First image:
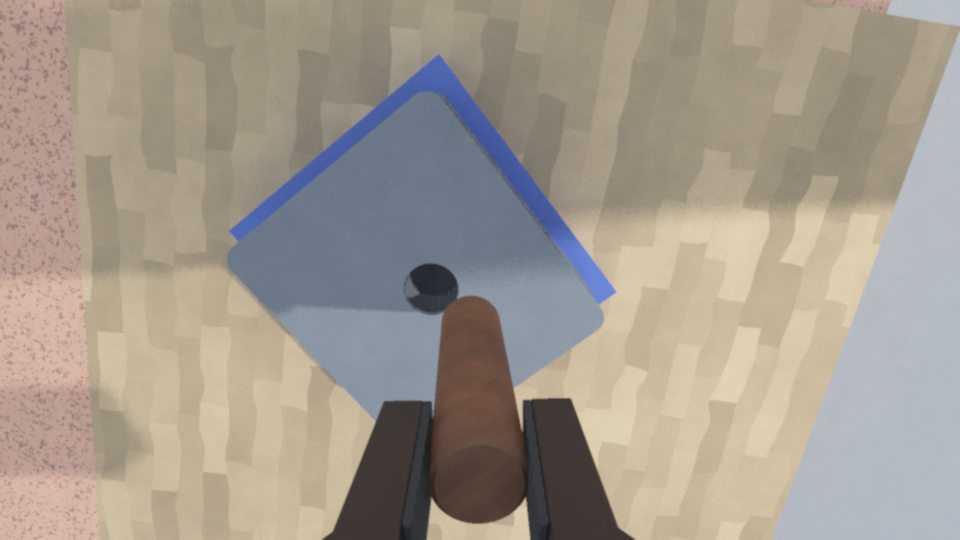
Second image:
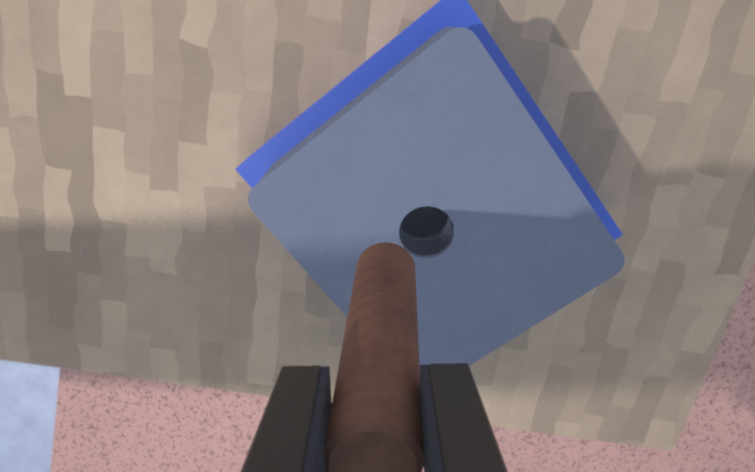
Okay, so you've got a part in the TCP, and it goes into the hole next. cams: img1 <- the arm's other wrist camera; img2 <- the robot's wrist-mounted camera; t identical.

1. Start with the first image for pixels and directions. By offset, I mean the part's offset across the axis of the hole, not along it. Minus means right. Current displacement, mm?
-16.6 mm

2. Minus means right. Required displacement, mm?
16.6 mm
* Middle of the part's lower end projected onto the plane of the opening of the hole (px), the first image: (470, 289)

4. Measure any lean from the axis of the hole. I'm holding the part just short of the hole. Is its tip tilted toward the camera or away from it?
Away from the camera.

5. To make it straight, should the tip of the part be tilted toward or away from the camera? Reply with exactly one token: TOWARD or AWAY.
TOWARD
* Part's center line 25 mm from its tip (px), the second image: (383, 302)
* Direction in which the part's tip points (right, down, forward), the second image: [0.04, -0.39, 0.92]
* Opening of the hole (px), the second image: (426, 232)
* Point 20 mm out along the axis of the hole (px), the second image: (429, 250)
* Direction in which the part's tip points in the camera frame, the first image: [-0.03, -0.26, 0.96]
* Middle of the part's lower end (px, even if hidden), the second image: (385, 267)
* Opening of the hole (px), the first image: (431, 289)
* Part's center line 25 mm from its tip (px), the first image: (472, 350)

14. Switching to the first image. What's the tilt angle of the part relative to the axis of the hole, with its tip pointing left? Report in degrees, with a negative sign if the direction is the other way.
1
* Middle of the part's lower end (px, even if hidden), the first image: (470, 322)

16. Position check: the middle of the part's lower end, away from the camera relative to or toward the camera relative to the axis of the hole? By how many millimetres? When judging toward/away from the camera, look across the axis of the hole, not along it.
Toward, 2.1 mm

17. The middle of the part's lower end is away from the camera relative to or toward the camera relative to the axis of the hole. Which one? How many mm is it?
Toward, 2.1 mm
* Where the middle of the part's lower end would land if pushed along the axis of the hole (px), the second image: (386, 232)
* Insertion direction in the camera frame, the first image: [-0.01, -0.30, 0.95]
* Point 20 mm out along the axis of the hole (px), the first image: (427, 306)
